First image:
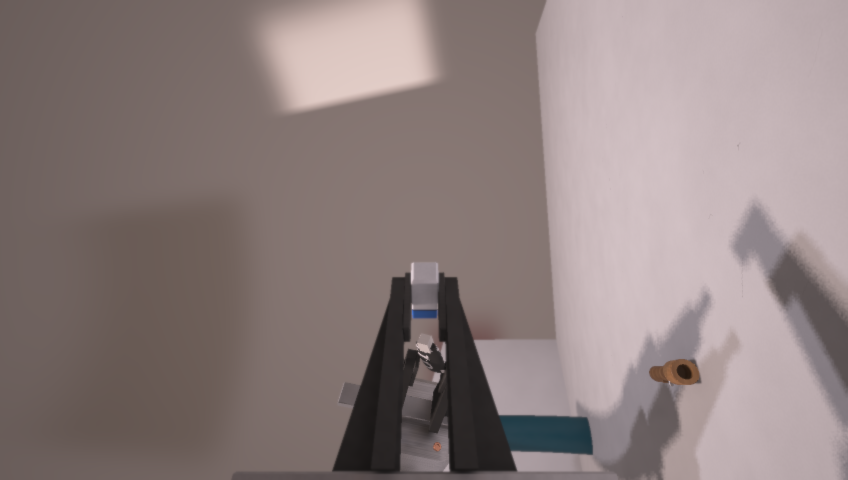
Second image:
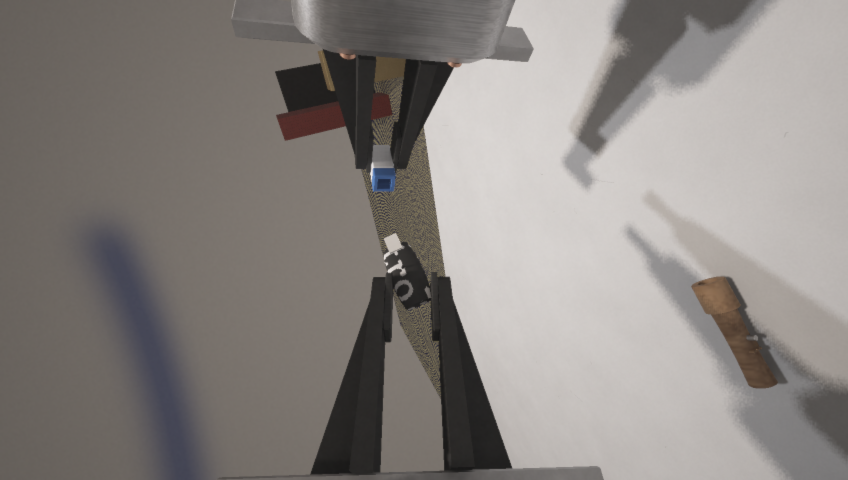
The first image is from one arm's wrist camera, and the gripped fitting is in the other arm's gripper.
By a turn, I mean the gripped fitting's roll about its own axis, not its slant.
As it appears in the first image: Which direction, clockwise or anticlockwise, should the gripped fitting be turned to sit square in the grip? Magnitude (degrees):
13° anticlockwise
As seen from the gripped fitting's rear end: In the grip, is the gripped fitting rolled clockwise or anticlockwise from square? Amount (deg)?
13° anticlockwise
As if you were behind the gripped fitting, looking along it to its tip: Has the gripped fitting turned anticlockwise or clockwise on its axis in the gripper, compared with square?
anticlockwise
